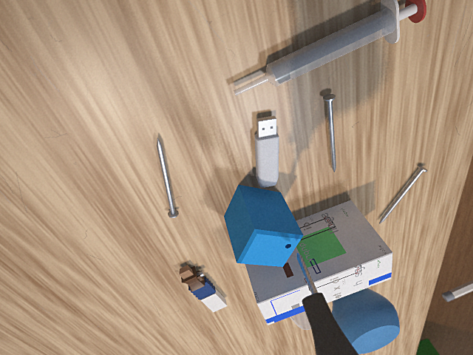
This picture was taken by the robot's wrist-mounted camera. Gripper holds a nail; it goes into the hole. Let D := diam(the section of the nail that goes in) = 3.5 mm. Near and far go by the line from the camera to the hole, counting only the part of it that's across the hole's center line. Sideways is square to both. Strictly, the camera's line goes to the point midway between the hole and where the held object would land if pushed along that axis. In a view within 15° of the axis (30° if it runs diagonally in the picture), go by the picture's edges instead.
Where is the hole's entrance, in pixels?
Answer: (288, 246)

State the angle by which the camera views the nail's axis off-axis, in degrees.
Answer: 35

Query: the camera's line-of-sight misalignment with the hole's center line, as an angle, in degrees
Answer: 53

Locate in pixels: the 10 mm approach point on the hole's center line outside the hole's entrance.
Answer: (293, 257)

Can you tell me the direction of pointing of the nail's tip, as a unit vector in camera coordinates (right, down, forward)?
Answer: [-0.05, -0.32, 0.94]

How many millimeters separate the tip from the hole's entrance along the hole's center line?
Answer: 7.7 mm

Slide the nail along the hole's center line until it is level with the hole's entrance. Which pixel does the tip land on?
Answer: (293, 243)

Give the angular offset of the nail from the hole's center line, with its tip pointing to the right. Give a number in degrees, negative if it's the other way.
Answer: 2

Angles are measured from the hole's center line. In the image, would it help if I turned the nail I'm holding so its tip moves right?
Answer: No

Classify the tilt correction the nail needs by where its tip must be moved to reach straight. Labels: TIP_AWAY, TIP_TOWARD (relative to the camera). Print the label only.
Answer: TIP_TOWARD

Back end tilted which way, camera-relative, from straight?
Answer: Toward the camera.
